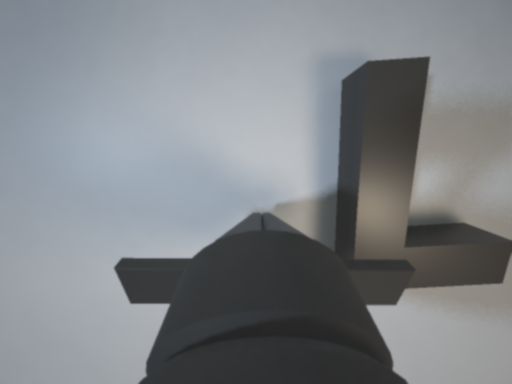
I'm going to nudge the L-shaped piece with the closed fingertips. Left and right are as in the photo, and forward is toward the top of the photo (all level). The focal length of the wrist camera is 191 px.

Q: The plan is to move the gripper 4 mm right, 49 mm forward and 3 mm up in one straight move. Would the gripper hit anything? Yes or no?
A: No

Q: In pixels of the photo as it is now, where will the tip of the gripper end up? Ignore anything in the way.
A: (268, 138)
